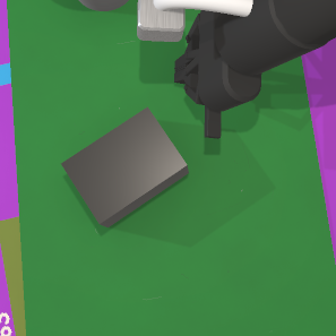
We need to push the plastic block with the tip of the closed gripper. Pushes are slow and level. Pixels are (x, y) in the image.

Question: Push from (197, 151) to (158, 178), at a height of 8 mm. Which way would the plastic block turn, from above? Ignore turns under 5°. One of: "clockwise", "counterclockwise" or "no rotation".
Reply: clockwise
